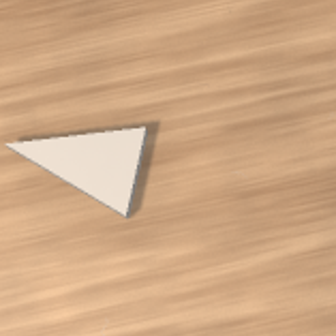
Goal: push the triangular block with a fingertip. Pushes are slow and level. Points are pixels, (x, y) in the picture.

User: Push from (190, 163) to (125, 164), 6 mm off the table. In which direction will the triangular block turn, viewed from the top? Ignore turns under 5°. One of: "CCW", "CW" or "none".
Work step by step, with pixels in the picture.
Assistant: In the picture, it goes mostly left.
The center of mass is at (93, 164).
The push's line passes through the center of mass.
Pushing left, through the center of mass, slides it with almost no turn.
Answer: none
